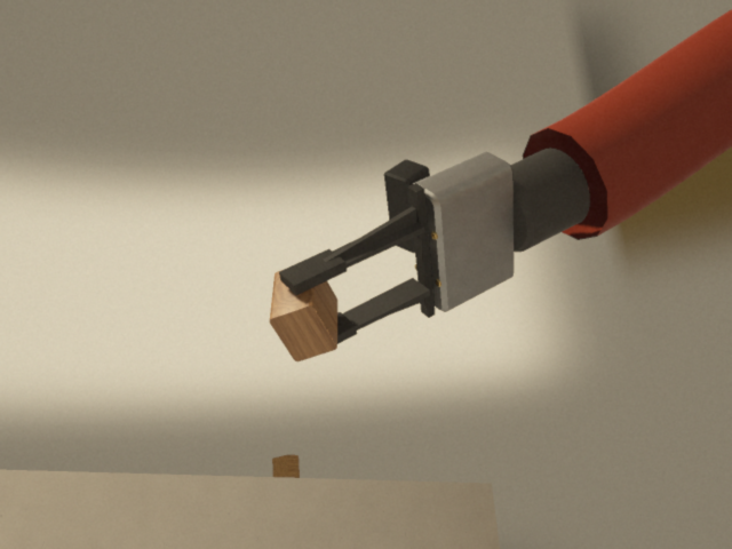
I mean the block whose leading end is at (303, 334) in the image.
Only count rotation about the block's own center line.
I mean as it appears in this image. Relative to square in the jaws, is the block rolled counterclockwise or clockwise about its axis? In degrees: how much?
counterclockwise, 16°
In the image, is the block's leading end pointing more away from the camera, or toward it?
toward
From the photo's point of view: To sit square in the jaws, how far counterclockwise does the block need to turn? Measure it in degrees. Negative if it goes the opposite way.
-16
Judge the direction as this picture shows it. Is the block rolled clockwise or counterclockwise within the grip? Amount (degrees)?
counterclockwise, 16°
